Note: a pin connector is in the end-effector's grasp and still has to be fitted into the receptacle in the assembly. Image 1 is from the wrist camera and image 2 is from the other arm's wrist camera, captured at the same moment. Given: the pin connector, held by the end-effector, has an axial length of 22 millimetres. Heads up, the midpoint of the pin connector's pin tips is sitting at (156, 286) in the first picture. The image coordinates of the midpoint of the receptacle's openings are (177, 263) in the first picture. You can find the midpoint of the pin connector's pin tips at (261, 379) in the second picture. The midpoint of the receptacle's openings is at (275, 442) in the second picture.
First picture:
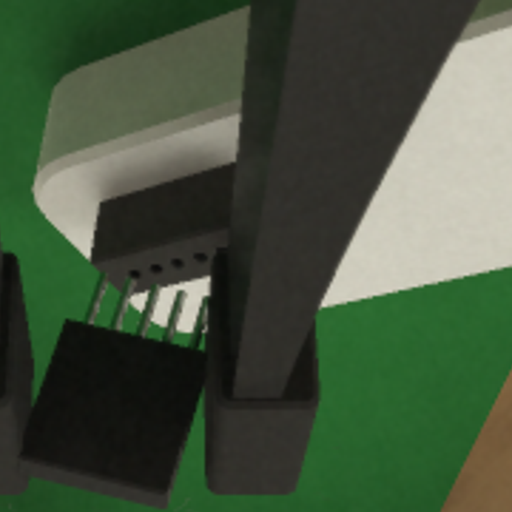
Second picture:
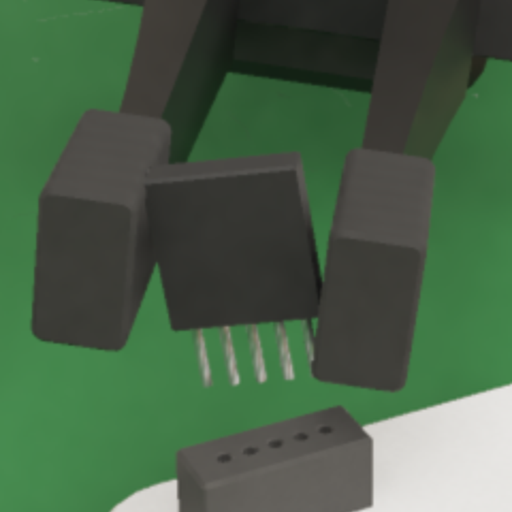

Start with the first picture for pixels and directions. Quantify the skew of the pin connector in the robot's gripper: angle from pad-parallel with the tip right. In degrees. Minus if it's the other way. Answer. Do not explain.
15.5
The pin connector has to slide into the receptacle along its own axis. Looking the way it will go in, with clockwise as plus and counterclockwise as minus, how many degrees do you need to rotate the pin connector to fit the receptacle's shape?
-31.4°
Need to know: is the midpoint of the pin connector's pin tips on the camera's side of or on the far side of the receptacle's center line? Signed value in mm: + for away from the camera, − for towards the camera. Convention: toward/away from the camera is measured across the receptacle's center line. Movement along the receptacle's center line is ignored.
-3
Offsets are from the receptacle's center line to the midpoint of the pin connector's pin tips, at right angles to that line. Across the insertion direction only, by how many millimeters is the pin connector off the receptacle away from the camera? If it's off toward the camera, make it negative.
-3 mm
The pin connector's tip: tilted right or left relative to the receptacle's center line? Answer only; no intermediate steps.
Right
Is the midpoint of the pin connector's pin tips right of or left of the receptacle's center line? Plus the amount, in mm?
Left, 2 mm
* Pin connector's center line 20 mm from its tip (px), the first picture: (96, 467)
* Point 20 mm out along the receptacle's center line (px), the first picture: (153, 441)
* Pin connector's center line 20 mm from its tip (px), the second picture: (224, 183)
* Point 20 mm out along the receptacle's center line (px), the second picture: (271, 249)
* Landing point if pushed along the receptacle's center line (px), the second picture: (262, 425)
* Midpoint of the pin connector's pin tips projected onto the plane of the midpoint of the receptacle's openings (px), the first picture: (162, 244)
